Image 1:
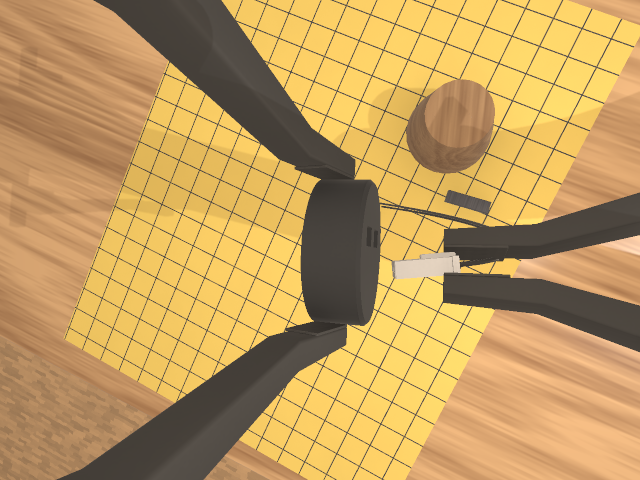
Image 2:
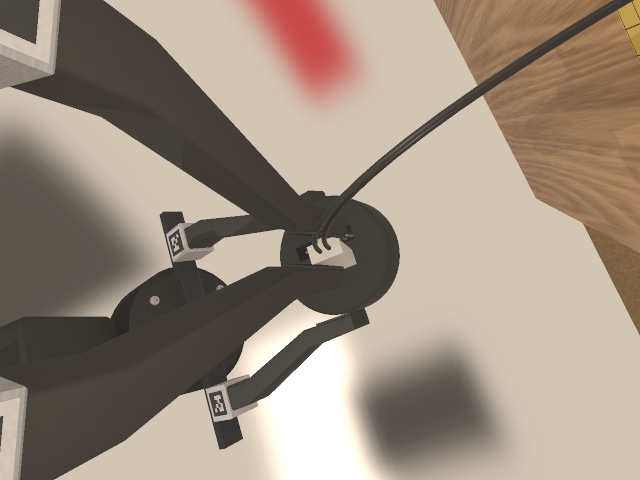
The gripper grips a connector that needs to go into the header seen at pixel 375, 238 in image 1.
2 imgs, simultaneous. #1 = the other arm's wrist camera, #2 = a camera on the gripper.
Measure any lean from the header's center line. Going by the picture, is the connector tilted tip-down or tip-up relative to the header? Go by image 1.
tip-down

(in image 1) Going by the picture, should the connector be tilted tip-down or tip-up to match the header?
tip-up

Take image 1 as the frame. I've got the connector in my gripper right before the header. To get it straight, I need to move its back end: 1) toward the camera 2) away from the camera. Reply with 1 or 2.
1

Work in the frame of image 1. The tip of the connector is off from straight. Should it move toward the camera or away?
away

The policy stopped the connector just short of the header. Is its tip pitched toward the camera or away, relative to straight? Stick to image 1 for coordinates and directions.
Its tip is pitched toward the camera.

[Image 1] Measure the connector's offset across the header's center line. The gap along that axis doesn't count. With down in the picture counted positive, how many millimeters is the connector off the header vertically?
10 mm
